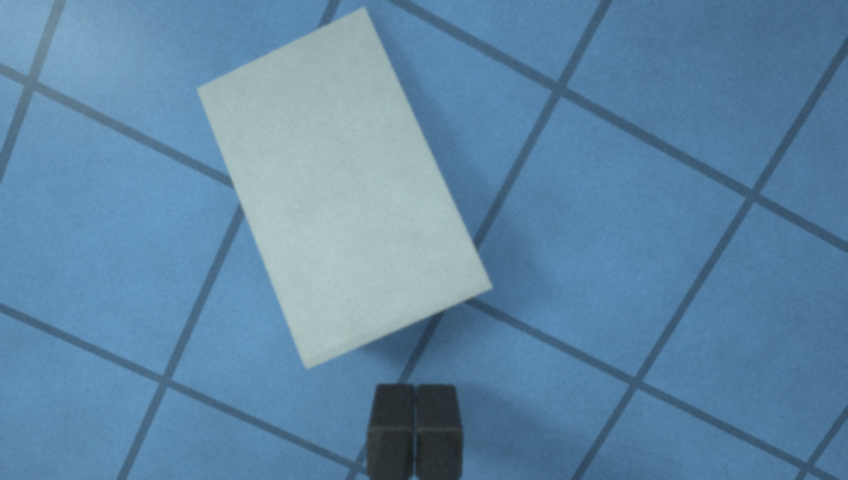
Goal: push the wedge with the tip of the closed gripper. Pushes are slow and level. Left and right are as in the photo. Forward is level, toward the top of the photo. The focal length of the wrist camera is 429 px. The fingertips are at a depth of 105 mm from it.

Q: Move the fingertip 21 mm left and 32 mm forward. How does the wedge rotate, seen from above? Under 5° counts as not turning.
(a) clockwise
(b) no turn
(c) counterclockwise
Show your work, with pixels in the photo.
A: The push goes from (415, 405) to (323, 280).
In the photo, it goes mostly up.
The center of mass is at (356, 215).
The push's line passes left of the center of mass.
Pushing up, left of the center of mass, turns it clockwise.
Answer: a

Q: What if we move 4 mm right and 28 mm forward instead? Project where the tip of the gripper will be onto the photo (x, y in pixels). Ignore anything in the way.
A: (433, 296)
